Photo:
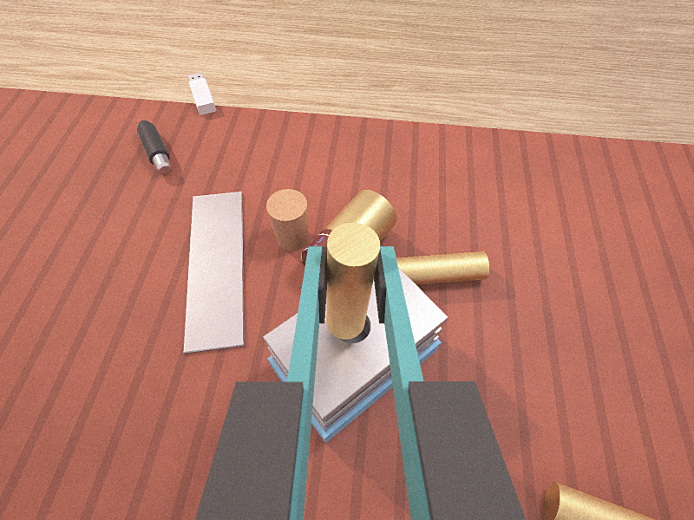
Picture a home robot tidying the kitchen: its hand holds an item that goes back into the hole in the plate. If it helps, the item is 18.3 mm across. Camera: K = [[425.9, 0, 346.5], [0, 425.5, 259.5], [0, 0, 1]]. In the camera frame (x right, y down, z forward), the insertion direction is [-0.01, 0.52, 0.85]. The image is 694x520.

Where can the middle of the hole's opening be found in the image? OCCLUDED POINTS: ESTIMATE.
[352, 325]
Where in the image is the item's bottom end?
[345, 321]
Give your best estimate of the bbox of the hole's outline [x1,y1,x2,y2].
[333, 308, 371, 343]
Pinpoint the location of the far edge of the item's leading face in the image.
[346, 303]
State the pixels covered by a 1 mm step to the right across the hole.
2.0
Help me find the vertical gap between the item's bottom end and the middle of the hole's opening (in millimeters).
9
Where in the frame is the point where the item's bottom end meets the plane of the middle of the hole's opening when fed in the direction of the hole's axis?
[345, 328]
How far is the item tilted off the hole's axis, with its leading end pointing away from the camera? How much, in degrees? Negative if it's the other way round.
-1
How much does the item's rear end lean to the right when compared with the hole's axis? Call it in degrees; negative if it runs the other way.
2
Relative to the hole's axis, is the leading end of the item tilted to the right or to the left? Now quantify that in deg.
2 degrees left
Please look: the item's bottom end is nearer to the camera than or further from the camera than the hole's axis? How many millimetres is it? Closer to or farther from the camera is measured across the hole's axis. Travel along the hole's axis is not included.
2 mm nearer
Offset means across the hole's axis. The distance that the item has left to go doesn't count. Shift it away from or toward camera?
Away
